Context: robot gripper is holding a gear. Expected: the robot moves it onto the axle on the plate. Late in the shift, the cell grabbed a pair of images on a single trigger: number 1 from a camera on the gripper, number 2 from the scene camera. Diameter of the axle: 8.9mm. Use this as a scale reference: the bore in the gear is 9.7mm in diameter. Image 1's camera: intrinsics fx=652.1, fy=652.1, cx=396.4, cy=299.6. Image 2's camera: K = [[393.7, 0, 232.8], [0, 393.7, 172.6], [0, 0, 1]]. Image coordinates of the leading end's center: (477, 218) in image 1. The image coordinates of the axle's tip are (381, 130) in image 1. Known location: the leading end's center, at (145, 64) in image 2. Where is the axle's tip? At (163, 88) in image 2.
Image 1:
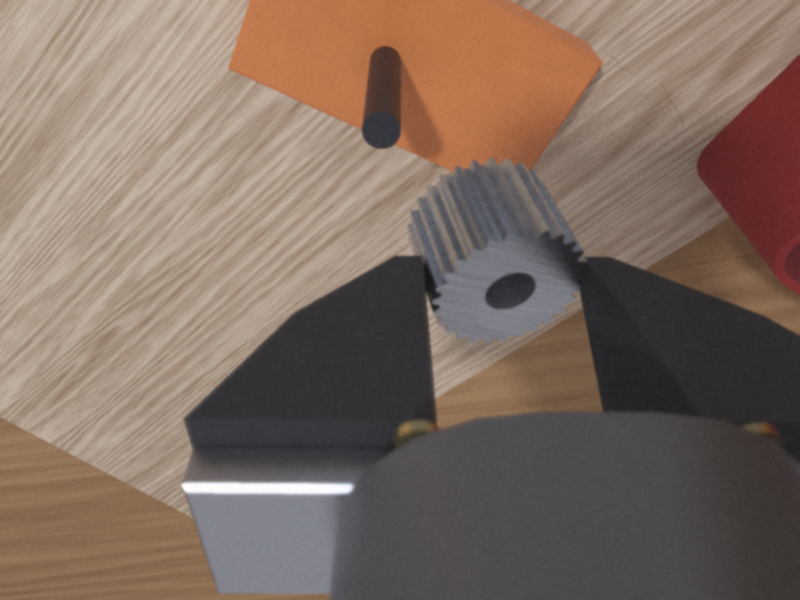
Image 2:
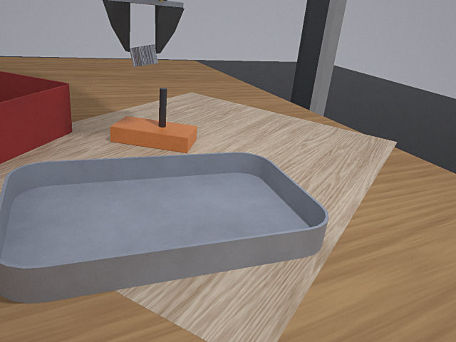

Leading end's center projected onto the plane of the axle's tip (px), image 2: (145, 86)
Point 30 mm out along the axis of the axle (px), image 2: (164, 62)

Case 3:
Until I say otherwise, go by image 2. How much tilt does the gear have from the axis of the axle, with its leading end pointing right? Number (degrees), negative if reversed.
13

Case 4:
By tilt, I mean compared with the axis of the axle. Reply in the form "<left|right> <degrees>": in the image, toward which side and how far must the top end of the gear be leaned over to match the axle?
right 13
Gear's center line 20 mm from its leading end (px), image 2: (142, 47)
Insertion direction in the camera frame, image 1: [0.01, -0.62, 0.79]
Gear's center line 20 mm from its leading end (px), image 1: (509, 288)
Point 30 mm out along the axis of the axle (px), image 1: (377, 195)
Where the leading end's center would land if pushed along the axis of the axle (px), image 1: (467, 161)

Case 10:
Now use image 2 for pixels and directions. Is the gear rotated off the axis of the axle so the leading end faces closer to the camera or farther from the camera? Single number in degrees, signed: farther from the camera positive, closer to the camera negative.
-8

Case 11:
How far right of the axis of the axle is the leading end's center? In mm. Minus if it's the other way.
-20.8

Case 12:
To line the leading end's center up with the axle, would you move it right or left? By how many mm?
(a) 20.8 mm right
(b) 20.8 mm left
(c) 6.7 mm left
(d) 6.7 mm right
a

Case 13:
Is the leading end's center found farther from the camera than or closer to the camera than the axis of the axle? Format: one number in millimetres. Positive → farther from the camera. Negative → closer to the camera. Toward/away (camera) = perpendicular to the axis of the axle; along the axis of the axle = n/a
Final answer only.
4.8

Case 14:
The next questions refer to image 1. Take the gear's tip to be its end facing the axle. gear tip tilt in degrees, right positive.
-11

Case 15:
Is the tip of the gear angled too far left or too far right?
Too far left
